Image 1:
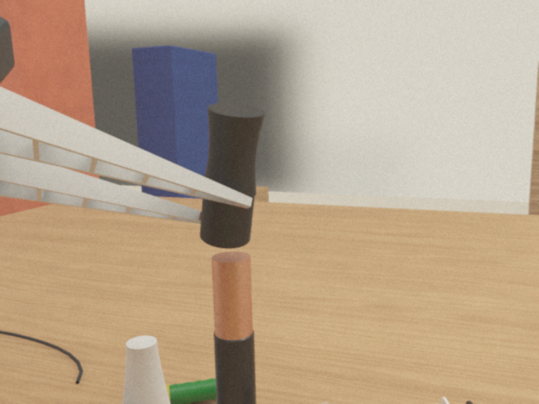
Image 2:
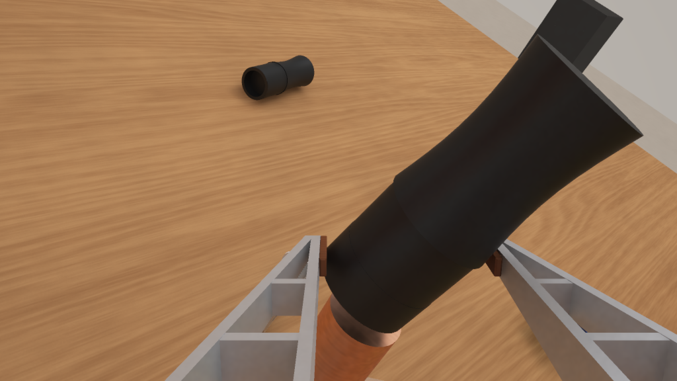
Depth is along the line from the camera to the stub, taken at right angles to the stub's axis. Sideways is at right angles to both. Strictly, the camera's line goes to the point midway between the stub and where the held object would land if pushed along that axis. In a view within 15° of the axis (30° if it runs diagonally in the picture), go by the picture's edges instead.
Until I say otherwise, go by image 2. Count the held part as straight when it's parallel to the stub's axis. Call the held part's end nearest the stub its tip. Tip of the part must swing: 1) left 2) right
2
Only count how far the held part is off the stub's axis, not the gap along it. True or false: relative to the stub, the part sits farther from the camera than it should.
False
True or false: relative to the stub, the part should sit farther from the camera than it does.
True
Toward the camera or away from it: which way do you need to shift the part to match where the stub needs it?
Away
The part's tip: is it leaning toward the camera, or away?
toward
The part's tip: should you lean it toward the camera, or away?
away
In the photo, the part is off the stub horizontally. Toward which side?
The left side
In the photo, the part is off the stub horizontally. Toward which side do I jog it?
The right side
